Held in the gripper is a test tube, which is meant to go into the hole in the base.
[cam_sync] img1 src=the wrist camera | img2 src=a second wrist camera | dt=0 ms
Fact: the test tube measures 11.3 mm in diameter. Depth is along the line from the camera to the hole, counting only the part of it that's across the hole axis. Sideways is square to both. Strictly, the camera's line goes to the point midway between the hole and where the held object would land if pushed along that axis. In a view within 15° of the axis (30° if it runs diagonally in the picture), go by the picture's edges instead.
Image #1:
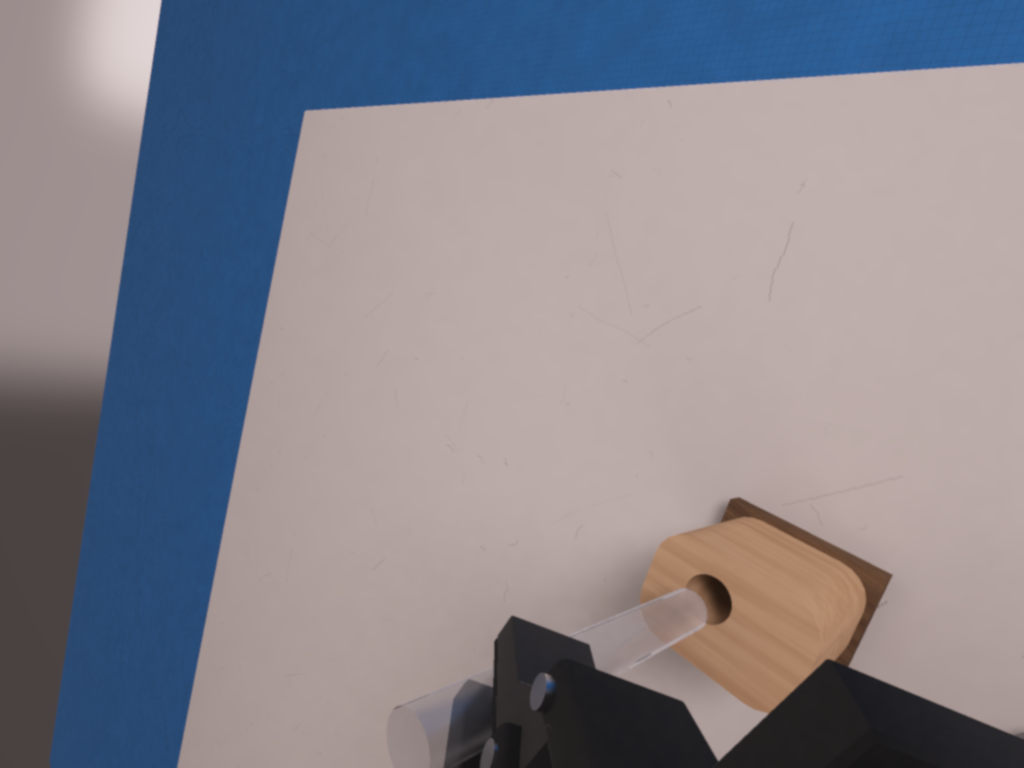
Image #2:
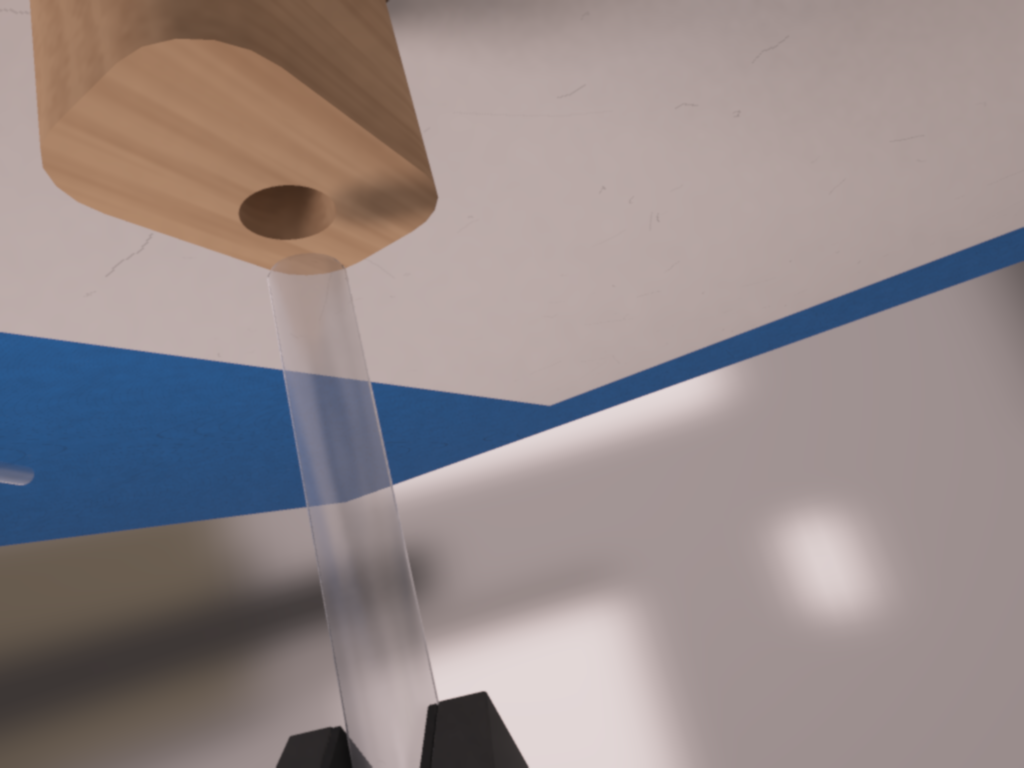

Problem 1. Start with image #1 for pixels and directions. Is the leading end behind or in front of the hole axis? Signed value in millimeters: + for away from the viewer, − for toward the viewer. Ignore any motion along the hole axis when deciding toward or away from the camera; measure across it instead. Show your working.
Image #1: leading end at (689, 608), hole at (707, 599)
Image #2: leading end at (306, 271), hole at (289, 214)
Let g be the gap along the axis, d the offset away from image #1's camera, and s the offset downward in image #1
s ≈ 0.2 mm
In image #1 it looks 5.7 mm out along the axis: 0.48 g + 0.88 d = 5.7
In image #2 it looks 8.2 mm out along the axis: 0.83 g - 0.09 d - 0.56 s = 8.2
Solving: g = 10.1 mm, d = 1.0 mm
Final answer: 1.0
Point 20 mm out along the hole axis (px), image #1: (674, 615)
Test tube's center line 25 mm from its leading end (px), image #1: (642, 631)
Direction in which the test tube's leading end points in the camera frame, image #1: [0.69, 0.06, 0.72]
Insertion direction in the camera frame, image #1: [0.69, 0.06, 0.72]
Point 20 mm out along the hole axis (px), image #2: (312, 333)
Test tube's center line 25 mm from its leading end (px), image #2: (338, 431)
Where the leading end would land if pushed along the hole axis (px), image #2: (295, 212)
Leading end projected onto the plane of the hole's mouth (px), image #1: (705, 601)
